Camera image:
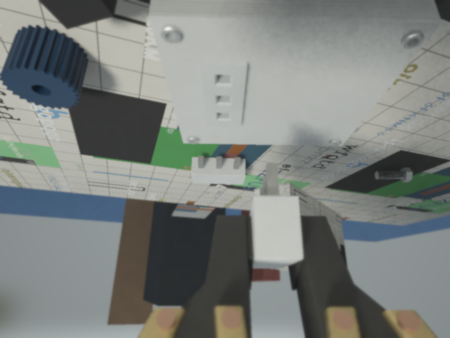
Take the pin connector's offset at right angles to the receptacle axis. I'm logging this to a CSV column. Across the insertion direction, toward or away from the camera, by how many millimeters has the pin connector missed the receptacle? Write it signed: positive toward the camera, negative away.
-5.2
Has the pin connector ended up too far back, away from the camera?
Yes
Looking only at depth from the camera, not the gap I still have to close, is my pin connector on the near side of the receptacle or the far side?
It's on the far side.
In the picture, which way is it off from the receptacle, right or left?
right
